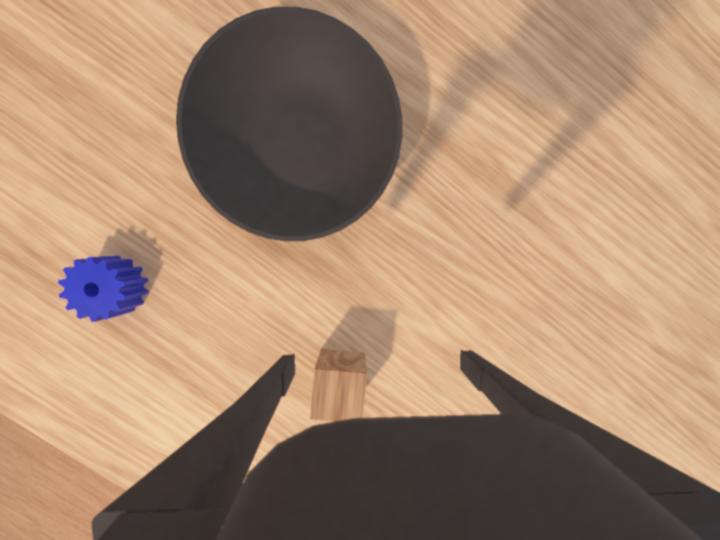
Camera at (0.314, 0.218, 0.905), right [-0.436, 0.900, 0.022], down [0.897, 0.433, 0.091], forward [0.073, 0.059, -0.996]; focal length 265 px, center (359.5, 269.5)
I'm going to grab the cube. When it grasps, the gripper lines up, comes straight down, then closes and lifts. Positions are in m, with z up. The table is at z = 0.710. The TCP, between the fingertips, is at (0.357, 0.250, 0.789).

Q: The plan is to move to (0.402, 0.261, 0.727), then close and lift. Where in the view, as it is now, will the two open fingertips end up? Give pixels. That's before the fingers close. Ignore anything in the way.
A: (301, 386) and (408, 383)

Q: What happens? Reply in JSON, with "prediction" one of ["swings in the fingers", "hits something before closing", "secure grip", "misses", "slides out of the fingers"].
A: {"prediction": "secure grip"}

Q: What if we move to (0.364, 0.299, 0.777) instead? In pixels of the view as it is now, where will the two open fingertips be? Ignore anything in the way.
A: (381, 405) and (526, 401)

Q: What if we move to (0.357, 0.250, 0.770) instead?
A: (303, 347) and (445, 343)

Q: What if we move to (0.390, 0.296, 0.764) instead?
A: (354, 429) and (486, 425)

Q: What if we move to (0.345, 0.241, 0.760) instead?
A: (299, 315) and (433, 313)
